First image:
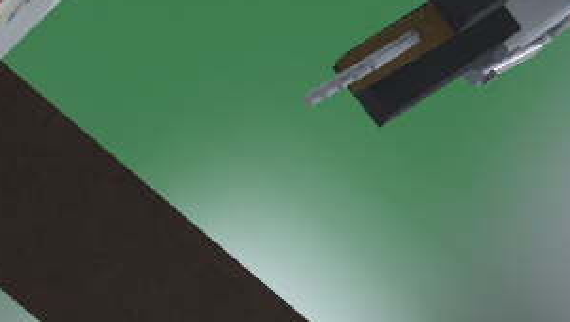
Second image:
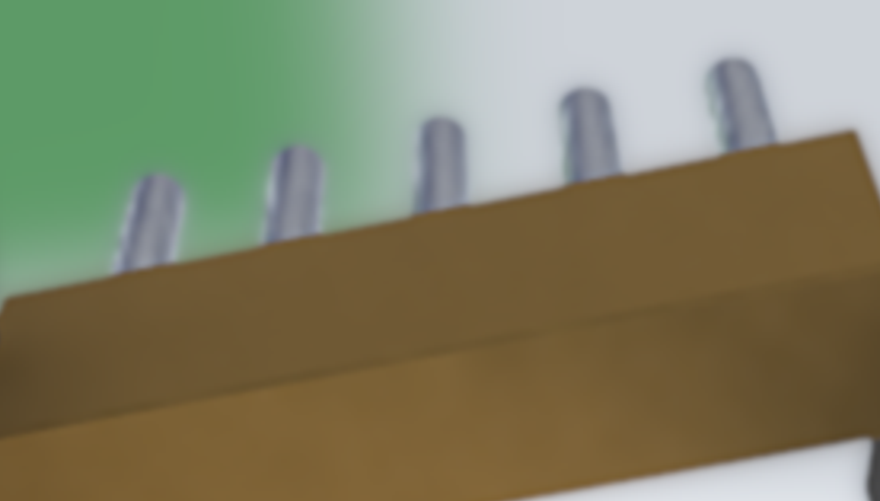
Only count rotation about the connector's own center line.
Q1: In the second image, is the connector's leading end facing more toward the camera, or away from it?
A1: Away
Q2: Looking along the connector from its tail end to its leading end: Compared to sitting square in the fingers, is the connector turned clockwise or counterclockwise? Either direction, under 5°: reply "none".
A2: Counterclockwise
